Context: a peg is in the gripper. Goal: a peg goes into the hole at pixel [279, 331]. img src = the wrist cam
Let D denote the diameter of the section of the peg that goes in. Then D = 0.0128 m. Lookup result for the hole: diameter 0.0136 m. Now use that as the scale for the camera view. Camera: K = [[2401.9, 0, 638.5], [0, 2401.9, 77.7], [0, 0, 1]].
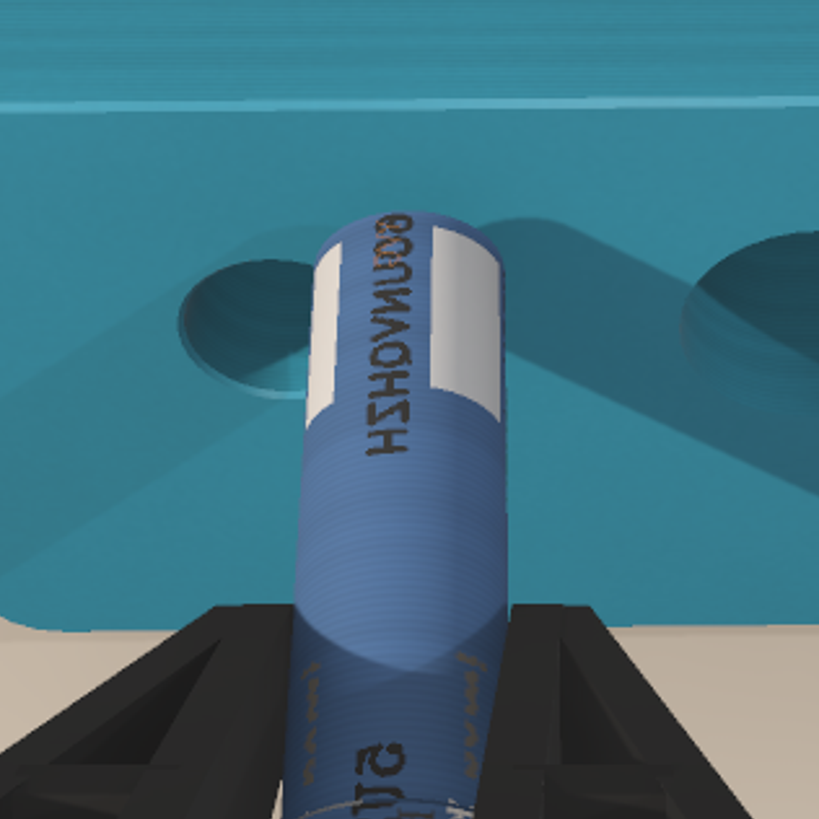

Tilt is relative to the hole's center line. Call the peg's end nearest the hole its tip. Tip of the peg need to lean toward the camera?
No
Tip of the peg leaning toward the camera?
Yes
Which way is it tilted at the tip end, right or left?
left
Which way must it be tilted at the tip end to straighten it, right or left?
right
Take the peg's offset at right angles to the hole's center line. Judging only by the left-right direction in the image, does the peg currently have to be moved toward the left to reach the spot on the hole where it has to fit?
Yes
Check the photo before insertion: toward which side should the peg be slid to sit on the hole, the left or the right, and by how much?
The left, 8.4 mm
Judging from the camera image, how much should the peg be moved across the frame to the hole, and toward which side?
8.4 mm toward the left
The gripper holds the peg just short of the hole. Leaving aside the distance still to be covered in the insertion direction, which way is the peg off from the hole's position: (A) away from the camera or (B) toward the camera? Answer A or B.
B
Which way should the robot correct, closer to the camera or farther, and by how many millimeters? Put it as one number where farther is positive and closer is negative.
+11.0 mm
